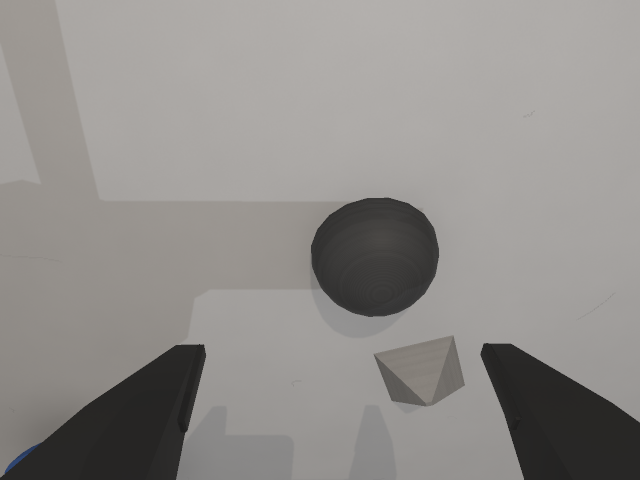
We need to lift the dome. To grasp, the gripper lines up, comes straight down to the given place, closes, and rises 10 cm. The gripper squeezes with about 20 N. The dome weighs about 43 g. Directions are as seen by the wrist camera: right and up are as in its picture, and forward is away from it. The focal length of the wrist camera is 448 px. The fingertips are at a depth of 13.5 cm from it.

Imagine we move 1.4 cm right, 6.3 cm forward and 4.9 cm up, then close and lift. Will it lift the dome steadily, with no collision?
No.

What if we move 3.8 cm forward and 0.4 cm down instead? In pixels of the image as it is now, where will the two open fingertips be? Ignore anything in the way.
(230, 335) and (446, 334)

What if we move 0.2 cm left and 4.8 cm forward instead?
(229, 320) and (433, 319)

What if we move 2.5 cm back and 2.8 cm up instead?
(178, 258) and (515, 258)

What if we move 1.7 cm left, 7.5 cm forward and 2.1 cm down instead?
(210, 354) and (387, 354)
